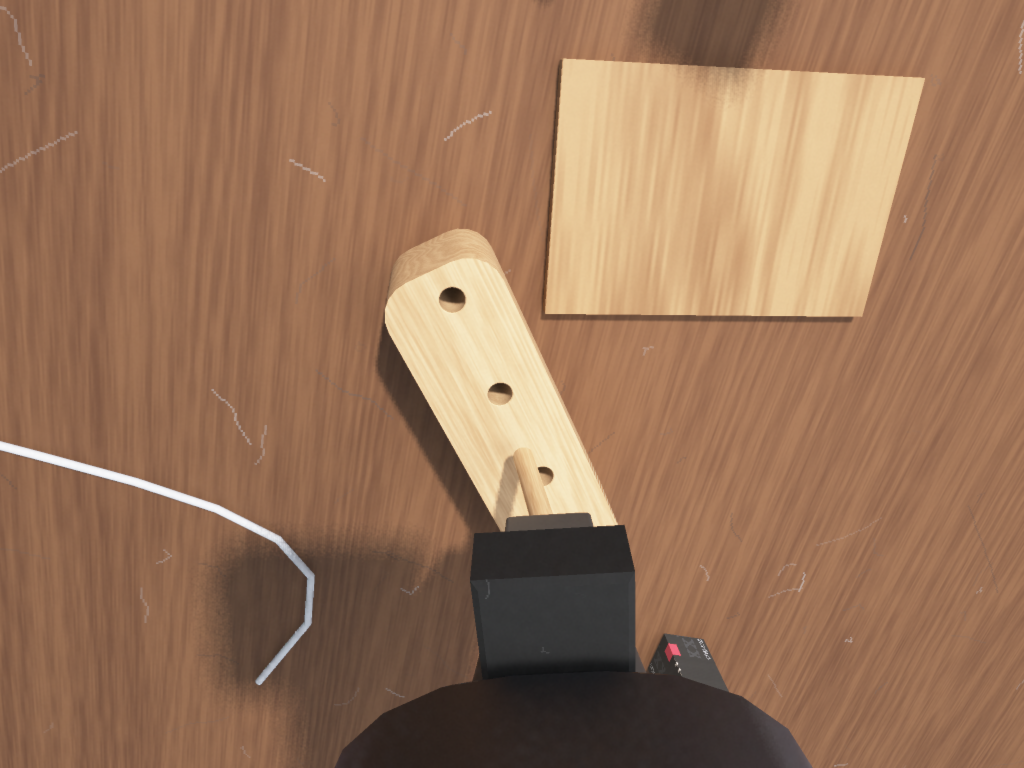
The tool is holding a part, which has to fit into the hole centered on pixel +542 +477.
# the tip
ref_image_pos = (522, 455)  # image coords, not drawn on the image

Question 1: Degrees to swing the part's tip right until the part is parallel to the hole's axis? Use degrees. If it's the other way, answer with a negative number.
2
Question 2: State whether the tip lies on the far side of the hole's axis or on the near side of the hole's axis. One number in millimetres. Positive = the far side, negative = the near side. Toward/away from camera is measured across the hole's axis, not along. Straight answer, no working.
-13.1
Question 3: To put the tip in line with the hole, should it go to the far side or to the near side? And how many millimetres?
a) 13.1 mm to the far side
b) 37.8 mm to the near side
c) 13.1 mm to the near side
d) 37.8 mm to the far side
a
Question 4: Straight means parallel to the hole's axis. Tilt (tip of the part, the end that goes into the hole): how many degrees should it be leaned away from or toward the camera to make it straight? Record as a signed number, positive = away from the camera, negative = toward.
-2°
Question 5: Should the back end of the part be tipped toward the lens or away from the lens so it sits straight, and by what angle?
Away from the lens, 2°
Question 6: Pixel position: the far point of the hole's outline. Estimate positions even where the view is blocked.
(544, 486)
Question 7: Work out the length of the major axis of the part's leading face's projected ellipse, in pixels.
20 px
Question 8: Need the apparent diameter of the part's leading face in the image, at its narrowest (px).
18 px
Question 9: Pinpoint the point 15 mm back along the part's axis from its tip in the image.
(532, 485)
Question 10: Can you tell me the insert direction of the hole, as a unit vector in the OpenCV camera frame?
[-0.11, -0.41, 0.90]
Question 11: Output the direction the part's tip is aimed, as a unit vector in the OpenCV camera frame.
[-0.13, -0.37, 0.92]
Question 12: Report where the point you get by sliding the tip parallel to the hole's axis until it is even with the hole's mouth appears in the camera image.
(518, 439)
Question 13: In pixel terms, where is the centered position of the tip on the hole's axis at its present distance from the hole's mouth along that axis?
(546, 494)
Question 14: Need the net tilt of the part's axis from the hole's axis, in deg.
3 degrees
